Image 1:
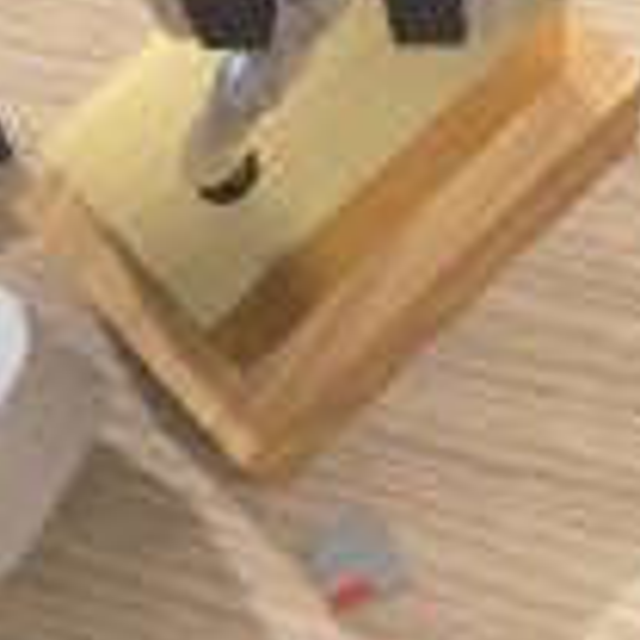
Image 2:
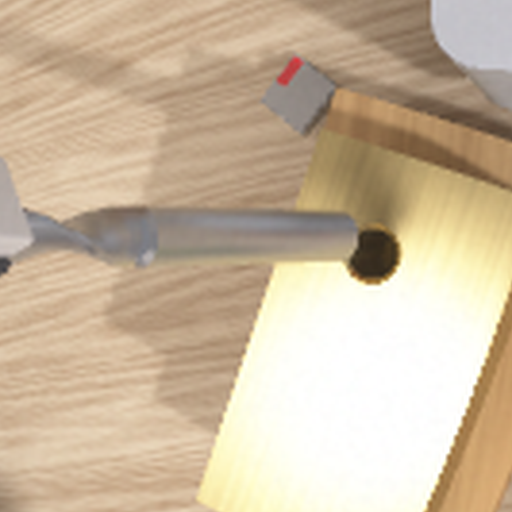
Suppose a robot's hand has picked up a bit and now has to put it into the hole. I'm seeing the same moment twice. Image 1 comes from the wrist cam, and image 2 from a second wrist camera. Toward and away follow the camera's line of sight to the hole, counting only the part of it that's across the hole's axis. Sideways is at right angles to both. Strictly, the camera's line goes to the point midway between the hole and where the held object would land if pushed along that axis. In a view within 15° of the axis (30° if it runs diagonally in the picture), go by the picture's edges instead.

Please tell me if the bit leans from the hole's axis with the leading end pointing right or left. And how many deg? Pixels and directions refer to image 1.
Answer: Left, 13 degrees
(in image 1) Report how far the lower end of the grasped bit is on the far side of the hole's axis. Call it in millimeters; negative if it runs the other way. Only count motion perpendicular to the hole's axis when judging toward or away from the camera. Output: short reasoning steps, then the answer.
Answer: Image 1: leading end at x=205, y=159, hole at x=224, y=170
Image 2: leading end at x=341, y=236, hole at x=371, y=254
Let g be the gap along the axis, d the offset away from image 1's camera, and s the offset to the right in image 1
s ≈ -1.7 mm
In image 1 it looks 2.8 mm out along the axis: 0.41 g + 0.91 d + 0.01 s = 2.8
In image 2 it looks 5.1 mm out along the axis: 0.27 g - 0.82 d + 0.5 s = 5.1
Solving: g = 13.3 mm, d = -2.9 mm
Answer: -2.9
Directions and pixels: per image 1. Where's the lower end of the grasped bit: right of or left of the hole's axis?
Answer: Left
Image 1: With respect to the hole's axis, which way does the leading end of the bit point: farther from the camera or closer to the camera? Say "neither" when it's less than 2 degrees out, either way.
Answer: Farther
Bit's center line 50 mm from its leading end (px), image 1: x=262, y=64
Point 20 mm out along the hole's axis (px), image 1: x=196, y=120
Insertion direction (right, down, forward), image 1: [0.00, 0.30, 0.95]
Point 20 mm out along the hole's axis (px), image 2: x=337, y=253
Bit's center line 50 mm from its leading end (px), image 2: x=93, y=237
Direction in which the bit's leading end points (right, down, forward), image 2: [0.74, -0.02, 0.68]
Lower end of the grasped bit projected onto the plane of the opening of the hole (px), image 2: x=364, y=237
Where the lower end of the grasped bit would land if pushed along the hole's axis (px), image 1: x=223, y=190
